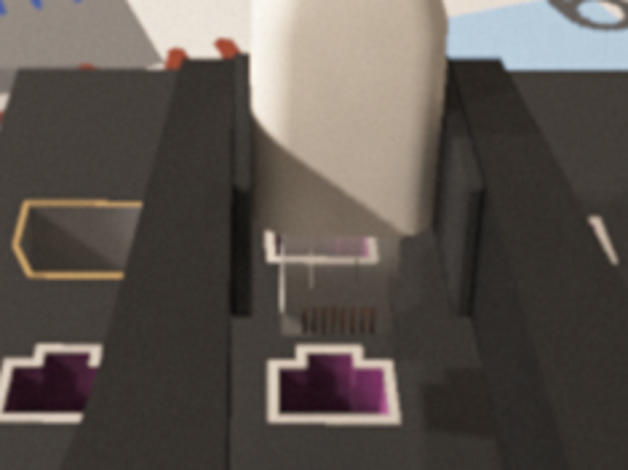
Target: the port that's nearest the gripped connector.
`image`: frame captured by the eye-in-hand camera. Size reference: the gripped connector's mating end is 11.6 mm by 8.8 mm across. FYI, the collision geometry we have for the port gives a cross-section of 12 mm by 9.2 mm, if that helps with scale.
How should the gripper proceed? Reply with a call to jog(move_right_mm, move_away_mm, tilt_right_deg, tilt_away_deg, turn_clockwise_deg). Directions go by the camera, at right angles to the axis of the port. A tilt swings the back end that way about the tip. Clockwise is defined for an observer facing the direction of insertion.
jog(0.0, -0.1, 0, 0, 0)
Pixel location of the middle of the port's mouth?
(332, 390)
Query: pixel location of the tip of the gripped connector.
(335, 314)
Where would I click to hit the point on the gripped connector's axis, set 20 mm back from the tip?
(342, 159)
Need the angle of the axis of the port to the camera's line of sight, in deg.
44
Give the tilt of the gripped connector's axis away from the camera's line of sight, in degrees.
48
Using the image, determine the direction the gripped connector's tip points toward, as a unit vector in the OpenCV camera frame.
[0.00, 0.90, 0.44]
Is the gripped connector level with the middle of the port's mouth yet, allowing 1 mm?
No
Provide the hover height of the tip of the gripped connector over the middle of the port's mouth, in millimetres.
10.9
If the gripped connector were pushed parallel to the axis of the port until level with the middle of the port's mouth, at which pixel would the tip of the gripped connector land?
(332, 390)
